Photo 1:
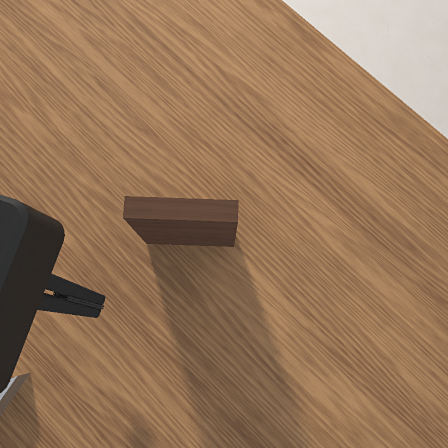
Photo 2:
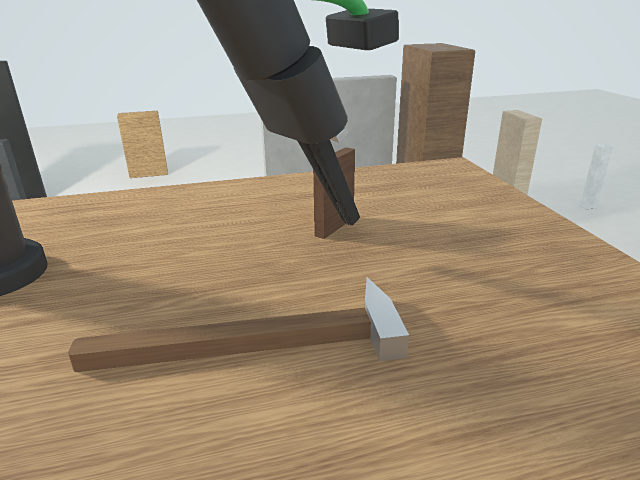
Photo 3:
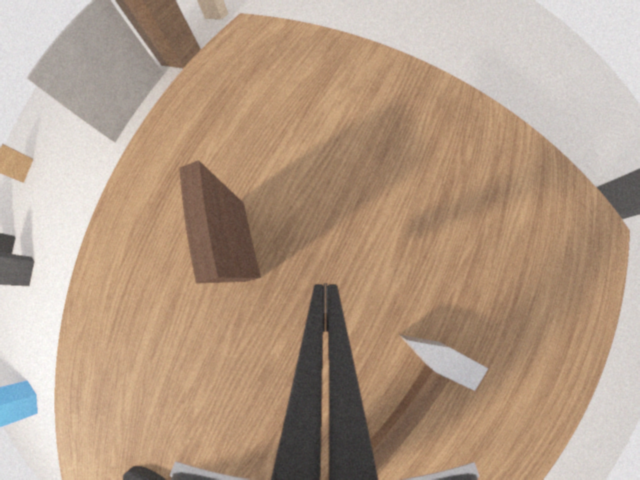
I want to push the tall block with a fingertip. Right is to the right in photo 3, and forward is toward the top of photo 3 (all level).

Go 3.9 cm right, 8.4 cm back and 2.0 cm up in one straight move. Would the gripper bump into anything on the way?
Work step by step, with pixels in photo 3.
Path of the gripper's tip: [325, 291] to [390, 426]
Height above the table: 4.3 cm to 6.3 cm
Nothing is in the way.
Answer: No.
